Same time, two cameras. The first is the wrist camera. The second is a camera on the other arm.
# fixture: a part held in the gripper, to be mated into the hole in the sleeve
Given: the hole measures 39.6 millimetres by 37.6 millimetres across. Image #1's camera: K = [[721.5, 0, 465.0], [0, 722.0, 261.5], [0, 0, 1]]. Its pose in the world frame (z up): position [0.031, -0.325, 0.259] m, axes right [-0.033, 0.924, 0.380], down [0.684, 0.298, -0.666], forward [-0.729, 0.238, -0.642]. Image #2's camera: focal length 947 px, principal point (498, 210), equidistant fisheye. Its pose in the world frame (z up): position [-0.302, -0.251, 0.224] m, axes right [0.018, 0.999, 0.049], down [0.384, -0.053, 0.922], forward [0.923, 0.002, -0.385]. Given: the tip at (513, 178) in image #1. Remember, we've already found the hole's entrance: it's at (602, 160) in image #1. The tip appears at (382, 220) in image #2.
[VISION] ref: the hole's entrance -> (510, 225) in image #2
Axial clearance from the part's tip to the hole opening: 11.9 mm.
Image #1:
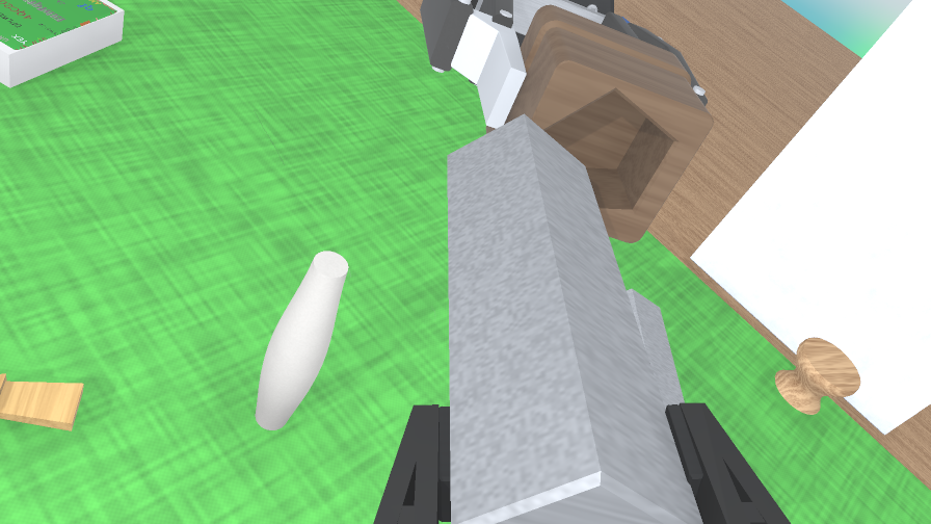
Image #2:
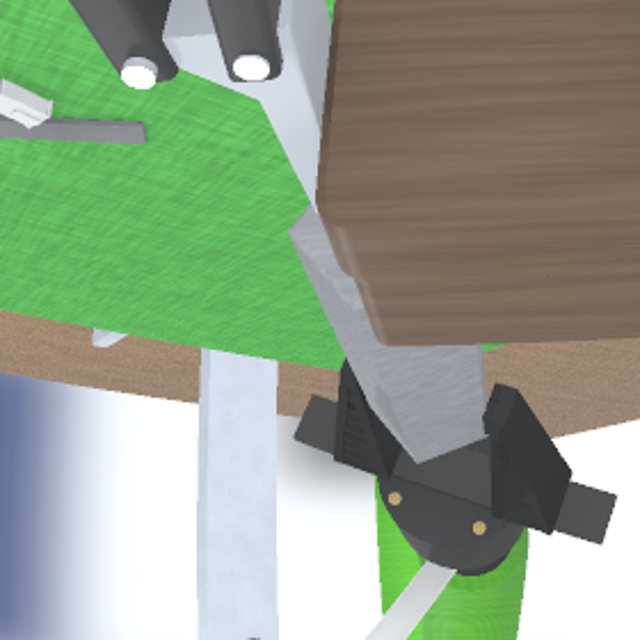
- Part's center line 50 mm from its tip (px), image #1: (531, 292)
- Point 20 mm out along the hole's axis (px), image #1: (615, 195)
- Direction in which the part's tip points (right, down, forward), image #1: [-0.03, -0.59, 0.81]
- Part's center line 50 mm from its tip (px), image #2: (410, 322)
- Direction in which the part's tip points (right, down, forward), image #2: [-0.03, -0.51, -0.86]
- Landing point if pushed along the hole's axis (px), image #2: (374, 189)
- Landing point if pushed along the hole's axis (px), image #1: (510, 157)

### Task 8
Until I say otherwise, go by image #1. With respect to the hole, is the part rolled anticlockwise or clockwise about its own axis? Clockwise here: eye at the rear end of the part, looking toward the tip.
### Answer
Clockwise

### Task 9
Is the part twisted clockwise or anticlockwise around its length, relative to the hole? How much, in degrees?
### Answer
Clockwise, 3 degrees

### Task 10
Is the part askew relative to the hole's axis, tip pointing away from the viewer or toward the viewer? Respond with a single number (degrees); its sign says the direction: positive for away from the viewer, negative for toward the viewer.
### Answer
0

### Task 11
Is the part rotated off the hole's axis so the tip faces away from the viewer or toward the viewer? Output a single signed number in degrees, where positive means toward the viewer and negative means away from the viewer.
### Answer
0

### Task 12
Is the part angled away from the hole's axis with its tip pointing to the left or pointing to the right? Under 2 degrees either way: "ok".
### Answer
ok

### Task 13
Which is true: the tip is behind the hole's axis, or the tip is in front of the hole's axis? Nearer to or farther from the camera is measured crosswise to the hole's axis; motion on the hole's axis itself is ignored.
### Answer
In front

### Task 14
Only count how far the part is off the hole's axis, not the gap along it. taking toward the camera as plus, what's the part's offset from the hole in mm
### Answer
+8.7 mm
